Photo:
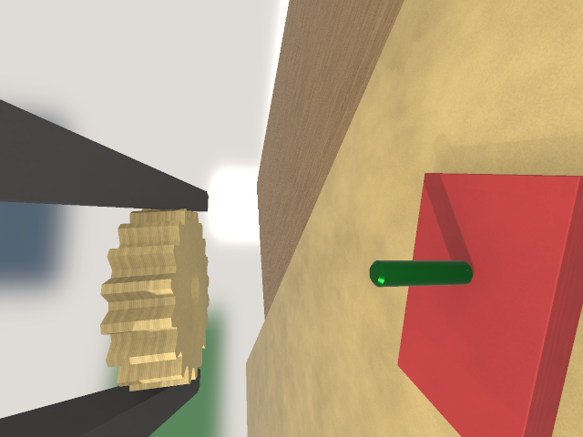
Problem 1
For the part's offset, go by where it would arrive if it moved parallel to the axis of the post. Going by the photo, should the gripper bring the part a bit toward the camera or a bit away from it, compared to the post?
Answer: A bit away from the camera, 9.4 mm.
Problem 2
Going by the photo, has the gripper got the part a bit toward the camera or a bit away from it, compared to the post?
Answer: A bit toward the camera, 9.4 mm.
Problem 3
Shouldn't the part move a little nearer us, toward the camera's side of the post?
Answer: No
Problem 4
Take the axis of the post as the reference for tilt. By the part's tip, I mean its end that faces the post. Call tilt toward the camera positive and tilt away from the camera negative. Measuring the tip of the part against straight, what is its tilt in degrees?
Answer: +8°
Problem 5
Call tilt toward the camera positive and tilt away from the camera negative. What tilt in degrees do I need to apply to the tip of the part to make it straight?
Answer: -8°
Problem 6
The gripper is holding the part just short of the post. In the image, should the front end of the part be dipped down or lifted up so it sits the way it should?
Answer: down
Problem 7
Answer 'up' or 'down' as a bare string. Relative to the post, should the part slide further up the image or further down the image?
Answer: up
